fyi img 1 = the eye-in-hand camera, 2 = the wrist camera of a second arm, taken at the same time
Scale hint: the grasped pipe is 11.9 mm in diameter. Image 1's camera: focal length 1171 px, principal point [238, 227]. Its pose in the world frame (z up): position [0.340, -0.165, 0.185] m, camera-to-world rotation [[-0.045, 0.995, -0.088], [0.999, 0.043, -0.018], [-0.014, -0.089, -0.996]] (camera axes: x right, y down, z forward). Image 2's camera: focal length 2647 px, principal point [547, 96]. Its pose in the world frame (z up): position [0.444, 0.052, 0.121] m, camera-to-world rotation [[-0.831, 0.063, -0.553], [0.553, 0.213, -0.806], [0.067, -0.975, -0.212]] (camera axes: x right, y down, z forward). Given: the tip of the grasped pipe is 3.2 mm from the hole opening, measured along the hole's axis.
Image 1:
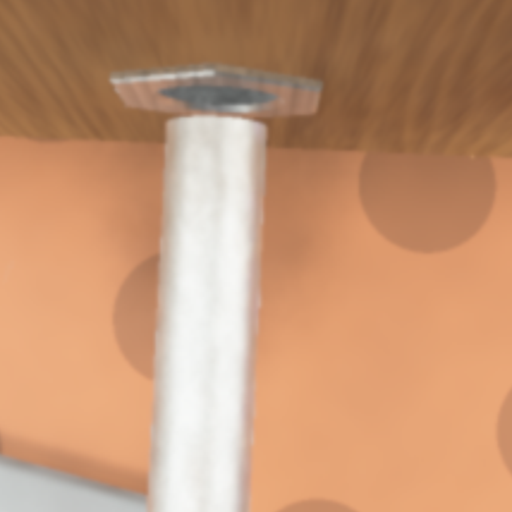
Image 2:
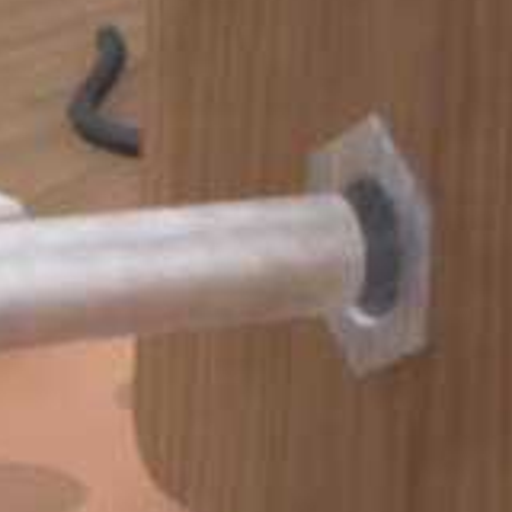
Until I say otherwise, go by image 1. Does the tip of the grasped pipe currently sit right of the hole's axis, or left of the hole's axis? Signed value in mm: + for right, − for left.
0.0
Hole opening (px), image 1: [217, 99]
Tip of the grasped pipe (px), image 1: [216, 125]
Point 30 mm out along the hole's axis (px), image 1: [206, 353]
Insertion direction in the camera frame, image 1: [0.04, -1.00, 0.09]
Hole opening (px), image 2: [362, 248]
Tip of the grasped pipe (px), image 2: [335, 252]
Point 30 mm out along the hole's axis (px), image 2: [87, 278]
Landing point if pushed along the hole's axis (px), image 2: [362, 249]
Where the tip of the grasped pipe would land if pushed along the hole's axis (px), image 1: [217, 99]
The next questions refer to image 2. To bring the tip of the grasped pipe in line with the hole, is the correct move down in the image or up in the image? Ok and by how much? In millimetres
Up, 0.1 mm
